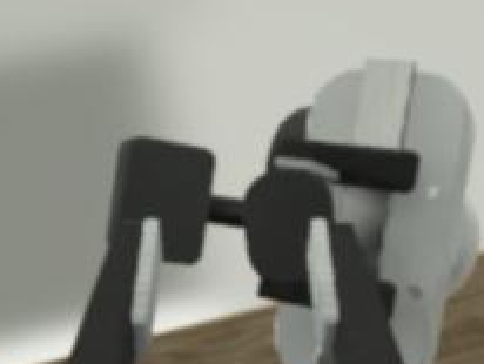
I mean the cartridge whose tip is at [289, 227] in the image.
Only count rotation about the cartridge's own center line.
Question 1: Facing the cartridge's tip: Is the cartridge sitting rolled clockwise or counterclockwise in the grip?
counterclockwise
